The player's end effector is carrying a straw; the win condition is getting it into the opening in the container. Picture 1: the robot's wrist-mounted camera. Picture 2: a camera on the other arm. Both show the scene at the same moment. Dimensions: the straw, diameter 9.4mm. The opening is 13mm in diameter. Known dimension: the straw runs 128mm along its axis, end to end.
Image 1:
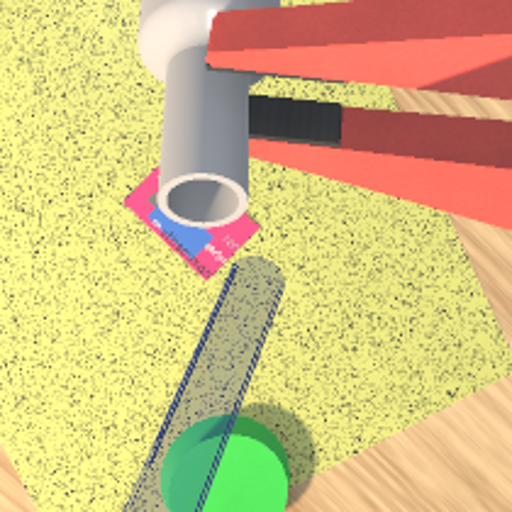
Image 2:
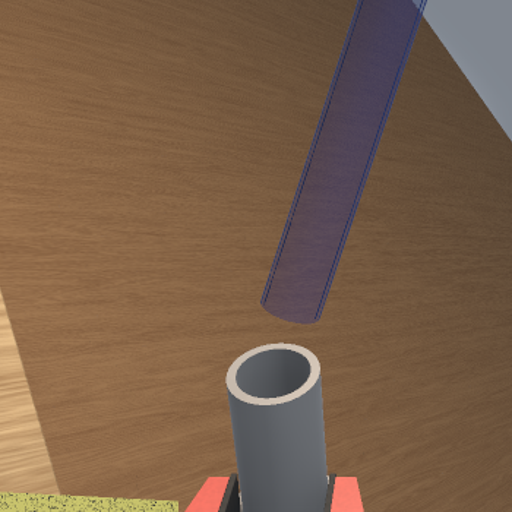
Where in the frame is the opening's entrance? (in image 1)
(202, 201)
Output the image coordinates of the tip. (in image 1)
(257, 279)
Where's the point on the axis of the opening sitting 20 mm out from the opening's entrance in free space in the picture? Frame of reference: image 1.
(198, 297)
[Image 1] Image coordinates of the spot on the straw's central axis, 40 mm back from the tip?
(187, 451)
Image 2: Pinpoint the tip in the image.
(290, 309)
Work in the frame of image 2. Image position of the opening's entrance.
(273, 372)
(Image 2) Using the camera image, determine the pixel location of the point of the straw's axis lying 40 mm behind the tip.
(373, 58)
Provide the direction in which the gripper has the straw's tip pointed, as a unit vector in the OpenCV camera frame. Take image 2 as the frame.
[-0.32, 0.94, 0.14]
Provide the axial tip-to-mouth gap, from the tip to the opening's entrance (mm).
20.0 mm
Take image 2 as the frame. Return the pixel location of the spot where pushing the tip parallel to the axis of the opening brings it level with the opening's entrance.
(298, 411)
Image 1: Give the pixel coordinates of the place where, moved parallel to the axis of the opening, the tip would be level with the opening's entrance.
(257, 182)
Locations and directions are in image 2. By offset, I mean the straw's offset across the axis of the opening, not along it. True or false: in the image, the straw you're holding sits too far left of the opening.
False
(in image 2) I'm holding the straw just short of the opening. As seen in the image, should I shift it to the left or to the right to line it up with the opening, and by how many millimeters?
To the left, 3.6 mm
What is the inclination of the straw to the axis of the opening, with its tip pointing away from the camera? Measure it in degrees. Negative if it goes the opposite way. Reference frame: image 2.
-11
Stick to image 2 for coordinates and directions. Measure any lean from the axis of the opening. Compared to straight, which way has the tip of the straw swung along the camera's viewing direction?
Toward the camera
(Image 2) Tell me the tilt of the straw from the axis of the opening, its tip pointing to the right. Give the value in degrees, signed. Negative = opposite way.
-22
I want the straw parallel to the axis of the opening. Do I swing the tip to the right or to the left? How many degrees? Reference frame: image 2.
right, 22 degrees
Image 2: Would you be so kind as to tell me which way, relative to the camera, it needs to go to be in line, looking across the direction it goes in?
Away from the camera
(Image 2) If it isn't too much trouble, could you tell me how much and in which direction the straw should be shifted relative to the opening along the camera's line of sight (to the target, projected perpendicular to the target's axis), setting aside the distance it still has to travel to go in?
10.6 mm away from the camera
